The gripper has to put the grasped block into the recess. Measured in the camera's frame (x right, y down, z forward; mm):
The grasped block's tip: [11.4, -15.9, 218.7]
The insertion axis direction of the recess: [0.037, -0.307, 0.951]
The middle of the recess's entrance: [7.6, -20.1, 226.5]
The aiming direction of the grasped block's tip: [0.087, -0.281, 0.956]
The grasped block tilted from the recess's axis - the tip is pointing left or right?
Right

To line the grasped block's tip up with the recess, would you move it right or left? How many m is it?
Left, 0.0041 m

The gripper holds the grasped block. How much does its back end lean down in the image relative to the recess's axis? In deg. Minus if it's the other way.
-1

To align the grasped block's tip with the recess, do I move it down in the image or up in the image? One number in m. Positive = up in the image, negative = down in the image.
+0.0017
